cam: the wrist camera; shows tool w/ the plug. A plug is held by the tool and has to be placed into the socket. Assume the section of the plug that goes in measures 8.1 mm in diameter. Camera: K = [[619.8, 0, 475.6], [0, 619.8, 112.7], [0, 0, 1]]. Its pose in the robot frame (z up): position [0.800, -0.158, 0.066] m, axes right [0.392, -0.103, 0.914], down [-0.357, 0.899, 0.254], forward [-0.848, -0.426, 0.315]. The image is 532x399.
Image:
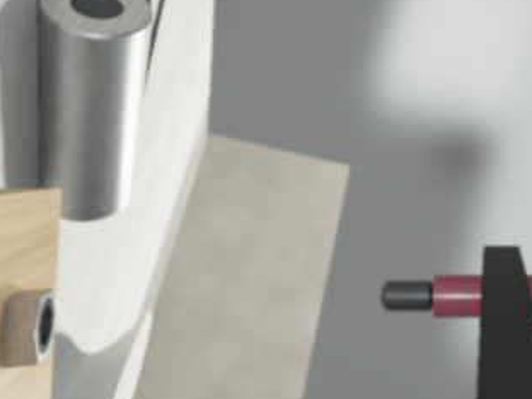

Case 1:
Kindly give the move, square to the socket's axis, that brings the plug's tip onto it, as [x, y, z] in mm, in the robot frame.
[4.9, 1.4, 0.0]

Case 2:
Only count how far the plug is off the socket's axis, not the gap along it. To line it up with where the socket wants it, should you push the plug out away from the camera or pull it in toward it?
Pull in

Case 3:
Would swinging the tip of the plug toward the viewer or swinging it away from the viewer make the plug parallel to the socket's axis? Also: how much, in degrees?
Toward, 20°

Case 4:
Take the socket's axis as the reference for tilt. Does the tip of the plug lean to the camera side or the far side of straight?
It leans to the far side, by 20°.

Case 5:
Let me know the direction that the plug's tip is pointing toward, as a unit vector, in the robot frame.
[-0.39, 0.10, -0.91]

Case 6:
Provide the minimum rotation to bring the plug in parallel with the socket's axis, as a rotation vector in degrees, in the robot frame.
[6, -19, -5]

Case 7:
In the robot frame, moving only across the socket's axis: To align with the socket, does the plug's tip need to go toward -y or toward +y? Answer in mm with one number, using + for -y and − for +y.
-1

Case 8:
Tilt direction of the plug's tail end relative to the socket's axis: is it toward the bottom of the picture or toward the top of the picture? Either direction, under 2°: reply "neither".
Down

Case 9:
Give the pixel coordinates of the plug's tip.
(382, 295)

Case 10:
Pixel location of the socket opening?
(45, 325)

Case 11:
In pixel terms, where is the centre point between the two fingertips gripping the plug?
(500, 285)

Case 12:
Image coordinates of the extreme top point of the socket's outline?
(48, 305)

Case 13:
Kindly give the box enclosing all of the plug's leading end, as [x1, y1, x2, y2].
[381, 285, 384, 306]

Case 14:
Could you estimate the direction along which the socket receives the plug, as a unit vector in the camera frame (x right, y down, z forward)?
[-0.94, -0.03, -0.34]

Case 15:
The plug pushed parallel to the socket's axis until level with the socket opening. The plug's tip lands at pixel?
(52, 320)

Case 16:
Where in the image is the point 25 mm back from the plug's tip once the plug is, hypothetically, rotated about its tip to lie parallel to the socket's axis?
(469, 289)
